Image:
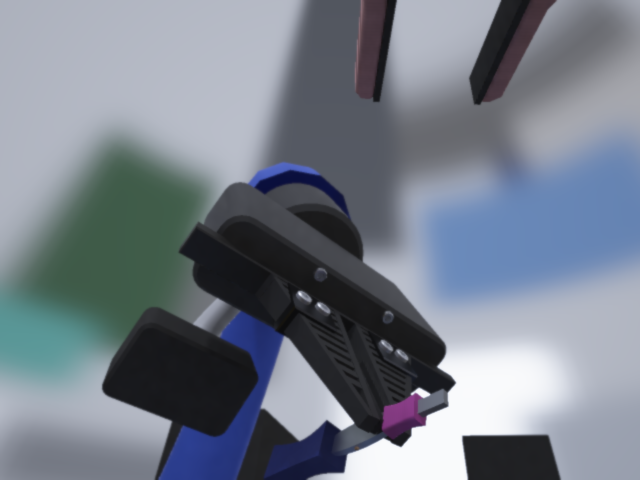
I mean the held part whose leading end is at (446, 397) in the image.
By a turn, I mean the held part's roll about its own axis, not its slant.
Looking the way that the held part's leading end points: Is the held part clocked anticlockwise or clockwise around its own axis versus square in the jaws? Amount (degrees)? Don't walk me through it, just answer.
11° anticlockwise
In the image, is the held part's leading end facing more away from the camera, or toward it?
Toward
